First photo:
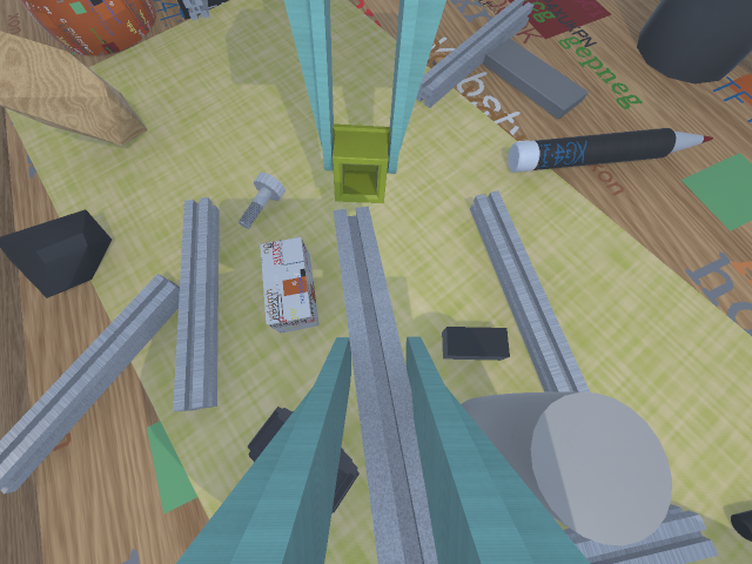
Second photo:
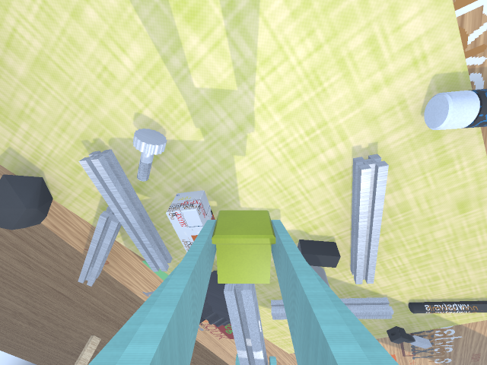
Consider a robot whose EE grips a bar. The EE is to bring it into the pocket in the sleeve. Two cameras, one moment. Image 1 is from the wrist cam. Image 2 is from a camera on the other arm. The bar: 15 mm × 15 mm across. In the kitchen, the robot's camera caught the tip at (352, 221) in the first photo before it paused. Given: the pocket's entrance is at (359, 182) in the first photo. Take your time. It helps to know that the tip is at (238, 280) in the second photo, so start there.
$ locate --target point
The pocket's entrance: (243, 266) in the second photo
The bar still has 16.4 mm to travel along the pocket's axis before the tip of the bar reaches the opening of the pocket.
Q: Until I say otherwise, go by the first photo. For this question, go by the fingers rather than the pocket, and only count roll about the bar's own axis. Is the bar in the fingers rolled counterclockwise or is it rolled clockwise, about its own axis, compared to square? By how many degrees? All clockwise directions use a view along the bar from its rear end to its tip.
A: 0°
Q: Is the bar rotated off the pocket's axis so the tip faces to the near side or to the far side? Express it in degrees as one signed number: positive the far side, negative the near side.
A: 1
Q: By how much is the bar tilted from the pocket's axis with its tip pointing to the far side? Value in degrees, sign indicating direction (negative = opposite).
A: 1
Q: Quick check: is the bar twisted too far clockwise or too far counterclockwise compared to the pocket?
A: counterclockwise
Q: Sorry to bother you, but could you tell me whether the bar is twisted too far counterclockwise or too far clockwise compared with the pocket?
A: Counterclockwise
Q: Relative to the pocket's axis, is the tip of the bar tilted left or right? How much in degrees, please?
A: left, 9°
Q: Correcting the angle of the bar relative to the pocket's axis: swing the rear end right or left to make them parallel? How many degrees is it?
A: left, 9°
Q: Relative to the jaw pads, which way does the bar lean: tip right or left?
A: left
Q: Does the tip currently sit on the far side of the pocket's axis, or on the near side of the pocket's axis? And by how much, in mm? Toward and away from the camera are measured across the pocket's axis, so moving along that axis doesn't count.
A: far side, 9 mm
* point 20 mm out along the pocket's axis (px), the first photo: (358, 212)
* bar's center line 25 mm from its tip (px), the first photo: (359, 264)
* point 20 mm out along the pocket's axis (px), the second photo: (243, 298)
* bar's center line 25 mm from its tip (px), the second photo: (245, 314)
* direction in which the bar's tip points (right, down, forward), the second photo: [-0.15, -0.95, -0.27]
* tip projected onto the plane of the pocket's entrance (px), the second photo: (238, 255)
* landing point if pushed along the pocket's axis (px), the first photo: (353, 197)
